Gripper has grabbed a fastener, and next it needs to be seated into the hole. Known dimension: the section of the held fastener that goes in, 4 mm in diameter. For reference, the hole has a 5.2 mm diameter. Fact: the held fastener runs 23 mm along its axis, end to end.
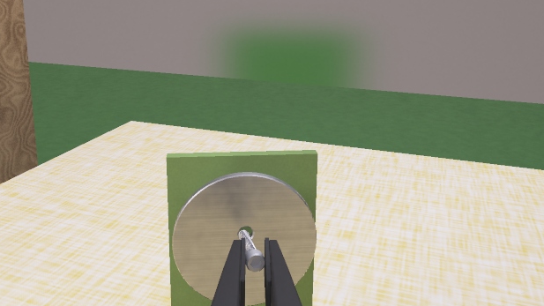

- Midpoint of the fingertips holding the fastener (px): [254, 254]
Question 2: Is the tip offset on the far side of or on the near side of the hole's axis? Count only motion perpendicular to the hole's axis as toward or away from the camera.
Near side
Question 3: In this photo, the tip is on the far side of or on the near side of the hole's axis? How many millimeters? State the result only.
Near side, 2.6 mm
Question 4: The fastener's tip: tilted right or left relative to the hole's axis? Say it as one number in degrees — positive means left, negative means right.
6.7
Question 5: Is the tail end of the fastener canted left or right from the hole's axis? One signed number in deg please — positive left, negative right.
-6.7
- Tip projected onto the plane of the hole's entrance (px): [242, 227]
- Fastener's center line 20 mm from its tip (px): [254, 259]
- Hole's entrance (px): [245, 233]
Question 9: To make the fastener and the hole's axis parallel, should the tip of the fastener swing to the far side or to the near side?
Near side
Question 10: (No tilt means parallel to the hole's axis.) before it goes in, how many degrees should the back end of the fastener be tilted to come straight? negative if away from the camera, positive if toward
-5.8°
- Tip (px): [243, 234]
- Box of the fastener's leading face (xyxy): [238, 229, 248, 240]
